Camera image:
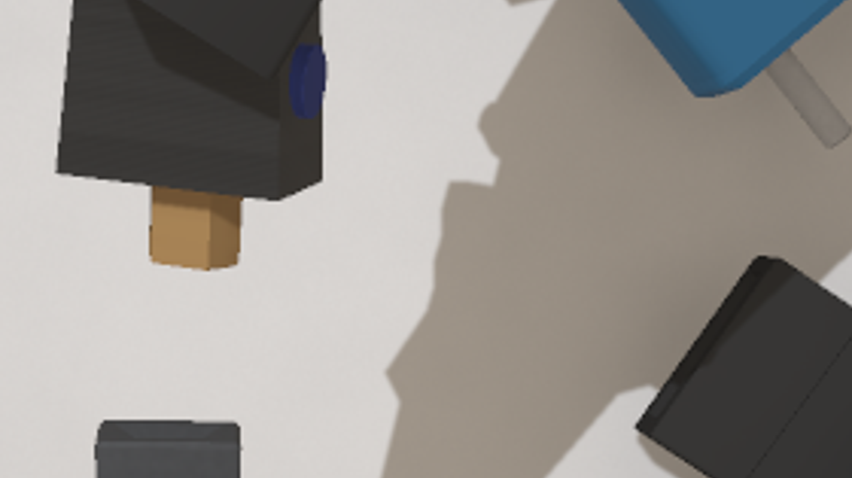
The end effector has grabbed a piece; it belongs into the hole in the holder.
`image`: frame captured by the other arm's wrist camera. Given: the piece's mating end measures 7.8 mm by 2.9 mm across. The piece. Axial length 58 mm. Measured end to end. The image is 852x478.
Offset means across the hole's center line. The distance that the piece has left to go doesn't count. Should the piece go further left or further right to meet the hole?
left
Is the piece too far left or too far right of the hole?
right
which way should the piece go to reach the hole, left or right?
left
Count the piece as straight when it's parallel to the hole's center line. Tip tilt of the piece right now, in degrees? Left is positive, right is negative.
+2.1°
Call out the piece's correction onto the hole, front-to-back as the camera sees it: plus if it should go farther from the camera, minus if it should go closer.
-3.9 mm
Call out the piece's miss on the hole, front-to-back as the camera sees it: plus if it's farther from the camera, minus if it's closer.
+3.9 mm
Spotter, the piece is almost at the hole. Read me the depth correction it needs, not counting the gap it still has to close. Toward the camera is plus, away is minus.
+3.9 mm
